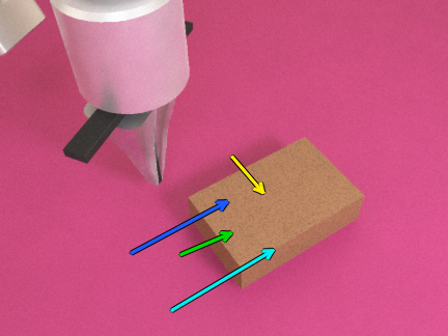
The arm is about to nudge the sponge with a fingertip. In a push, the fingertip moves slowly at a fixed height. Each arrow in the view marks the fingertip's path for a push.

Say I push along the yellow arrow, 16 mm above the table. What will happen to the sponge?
It slides along with almost no turn.
